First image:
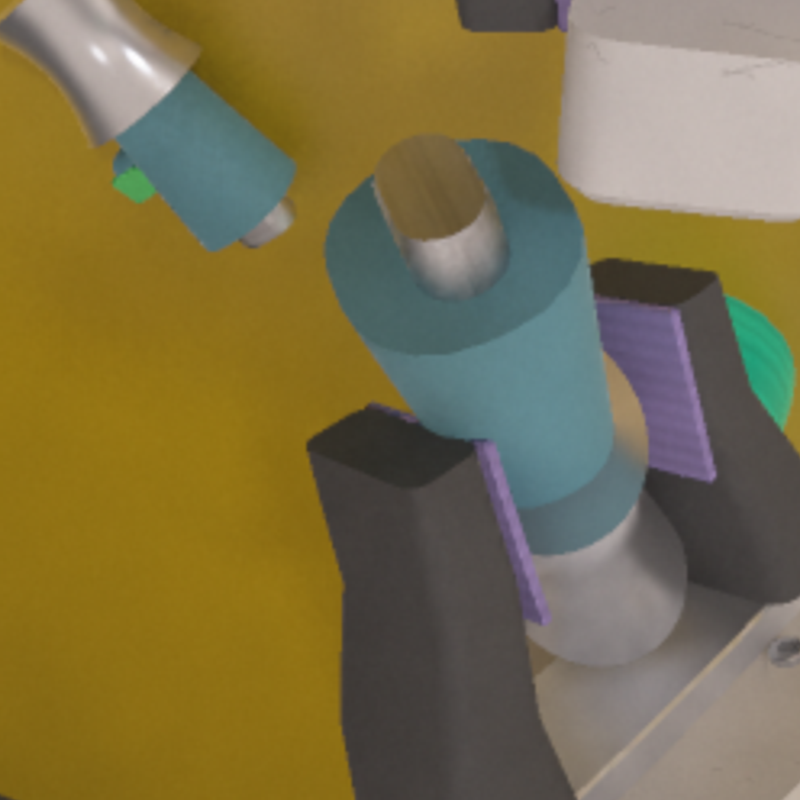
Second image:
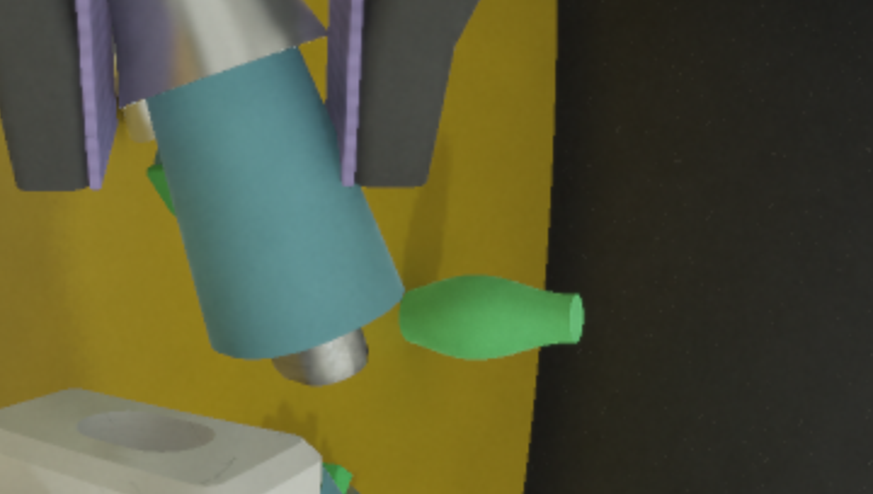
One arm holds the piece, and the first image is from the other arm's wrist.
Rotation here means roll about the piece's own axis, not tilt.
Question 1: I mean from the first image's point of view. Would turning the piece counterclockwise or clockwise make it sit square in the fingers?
counterclockwise
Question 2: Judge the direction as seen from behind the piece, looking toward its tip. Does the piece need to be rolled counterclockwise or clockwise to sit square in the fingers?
clockwise
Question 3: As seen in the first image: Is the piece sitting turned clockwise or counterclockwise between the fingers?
clockwise
